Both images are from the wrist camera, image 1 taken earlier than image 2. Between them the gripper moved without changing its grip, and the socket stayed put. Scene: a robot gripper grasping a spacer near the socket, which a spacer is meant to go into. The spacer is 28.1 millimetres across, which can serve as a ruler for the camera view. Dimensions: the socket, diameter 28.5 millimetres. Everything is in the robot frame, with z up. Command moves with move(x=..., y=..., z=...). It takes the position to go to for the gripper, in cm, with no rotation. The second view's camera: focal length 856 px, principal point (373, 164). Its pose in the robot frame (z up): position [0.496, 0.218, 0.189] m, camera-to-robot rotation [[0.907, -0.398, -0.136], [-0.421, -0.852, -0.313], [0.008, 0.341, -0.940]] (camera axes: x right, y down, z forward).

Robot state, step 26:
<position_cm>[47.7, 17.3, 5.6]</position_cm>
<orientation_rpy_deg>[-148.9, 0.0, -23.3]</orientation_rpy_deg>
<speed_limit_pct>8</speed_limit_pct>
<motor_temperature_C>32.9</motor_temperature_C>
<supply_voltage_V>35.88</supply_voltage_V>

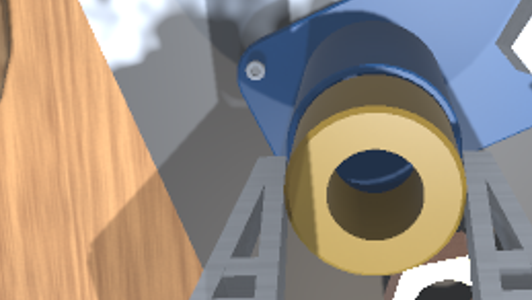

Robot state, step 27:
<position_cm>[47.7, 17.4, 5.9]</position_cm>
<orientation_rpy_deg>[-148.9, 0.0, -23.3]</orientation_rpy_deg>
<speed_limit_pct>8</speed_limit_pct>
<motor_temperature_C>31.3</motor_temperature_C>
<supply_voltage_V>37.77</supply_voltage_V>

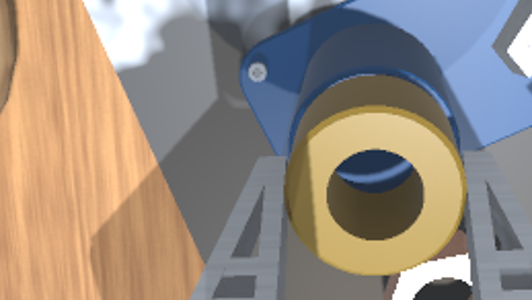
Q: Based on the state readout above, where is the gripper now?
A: [47.7, 17.4, 5.9]
